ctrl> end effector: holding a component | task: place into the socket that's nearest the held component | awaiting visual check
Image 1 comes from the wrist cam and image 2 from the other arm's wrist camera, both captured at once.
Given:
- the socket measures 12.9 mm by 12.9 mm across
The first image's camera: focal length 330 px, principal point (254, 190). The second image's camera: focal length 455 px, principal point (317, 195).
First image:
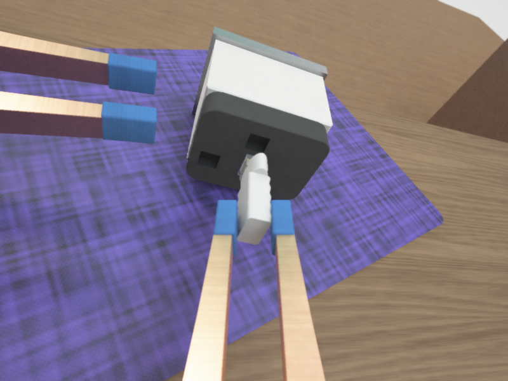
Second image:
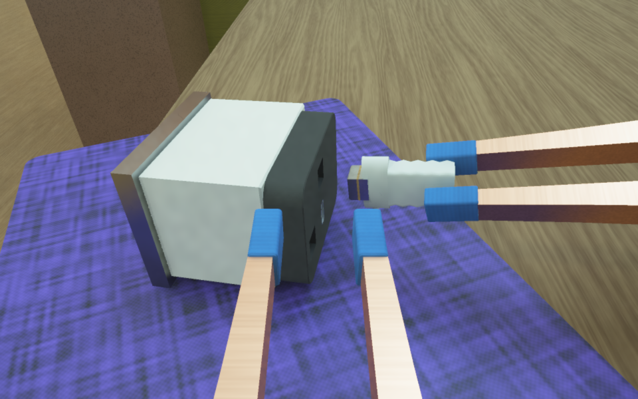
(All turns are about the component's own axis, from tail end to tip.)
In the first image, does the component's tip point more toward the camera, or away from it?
Away
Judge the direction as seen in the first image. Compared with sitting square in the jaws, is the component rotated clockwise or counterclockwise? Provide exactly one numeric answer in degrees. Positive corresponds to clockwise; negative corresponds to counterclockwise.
20
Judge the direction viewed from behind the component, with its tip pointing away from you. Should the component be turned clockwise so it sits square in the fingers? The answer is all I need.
No
